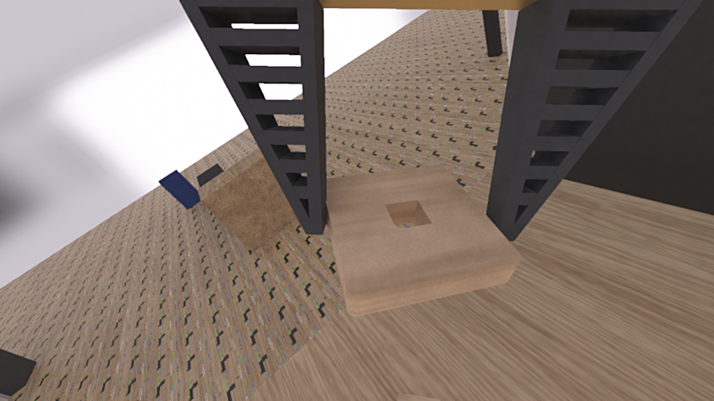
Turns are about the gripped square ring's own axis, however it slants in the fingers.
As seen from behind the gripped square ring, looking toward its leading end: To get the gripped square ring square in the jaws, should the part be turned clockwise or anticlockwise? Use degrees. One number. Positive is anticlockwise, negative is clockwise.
-16

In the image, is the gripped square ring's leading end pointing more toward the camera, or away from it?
Away
